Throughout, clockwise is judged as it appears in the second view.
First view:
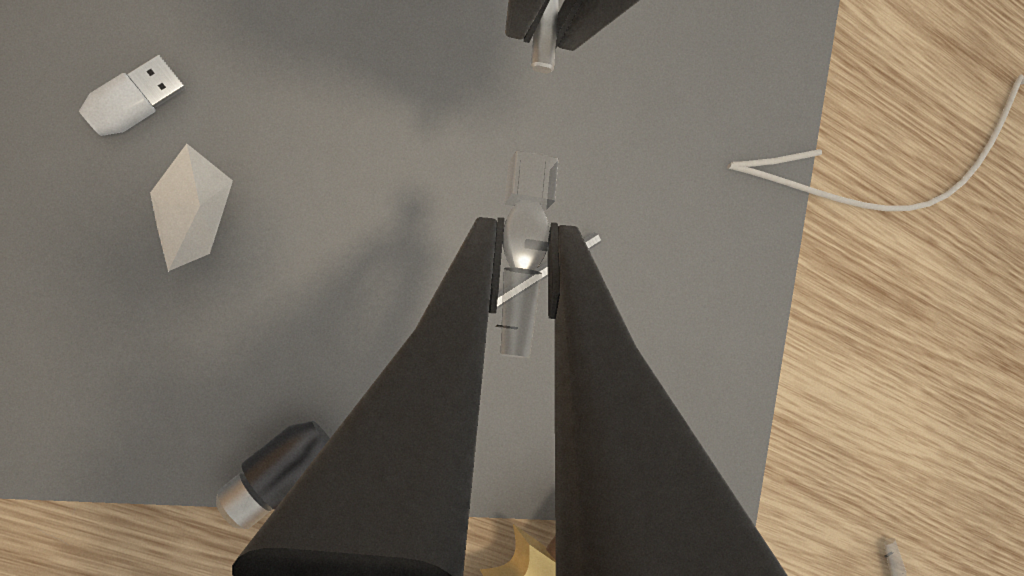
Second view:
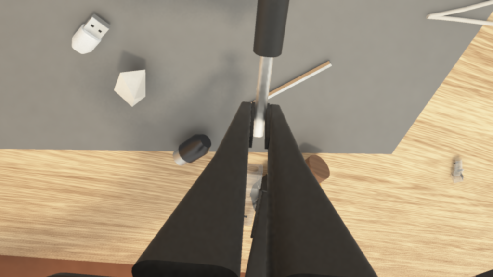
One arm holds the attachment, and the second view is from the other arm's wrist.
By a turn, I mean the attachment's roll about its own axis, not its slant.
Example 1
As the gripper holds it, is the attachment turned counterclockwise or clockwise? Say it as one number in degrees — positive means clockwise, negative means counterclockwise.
-10
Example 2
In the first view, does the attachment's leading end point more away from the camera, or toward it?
away
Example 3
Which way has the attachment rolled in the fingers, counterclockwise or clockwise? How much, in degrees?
10 degrees counterclockwise
